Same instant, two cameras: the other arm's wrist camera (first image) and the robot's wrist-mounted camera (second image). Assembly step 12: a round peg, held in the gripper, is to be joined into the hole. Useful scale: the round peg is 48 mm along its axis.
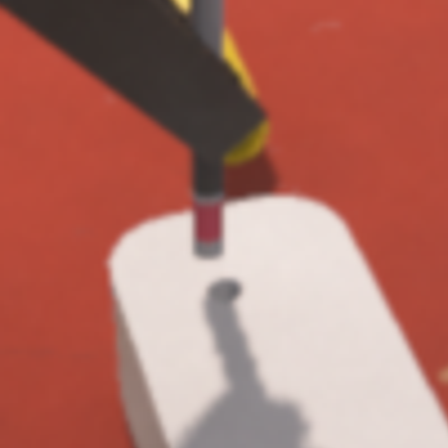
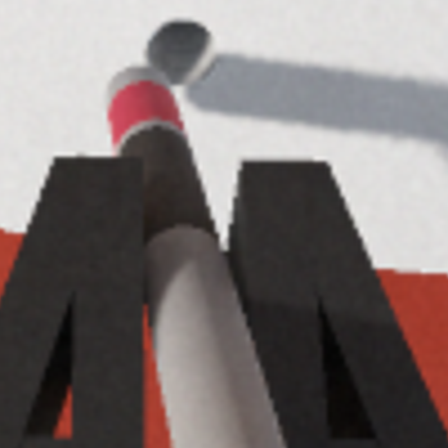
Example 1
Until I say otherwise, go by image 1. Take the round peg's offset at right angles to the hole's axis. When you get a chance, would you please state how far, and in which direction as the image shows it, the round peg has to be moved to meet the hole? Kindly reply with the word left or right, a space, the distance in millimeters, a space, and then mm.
right 2.2 mm

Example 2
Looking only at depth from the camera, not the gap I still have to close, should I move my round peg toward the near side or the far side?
Toward the near side.

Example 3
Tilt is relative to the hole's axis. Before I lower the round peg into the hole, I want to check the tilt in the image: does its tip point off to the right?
No
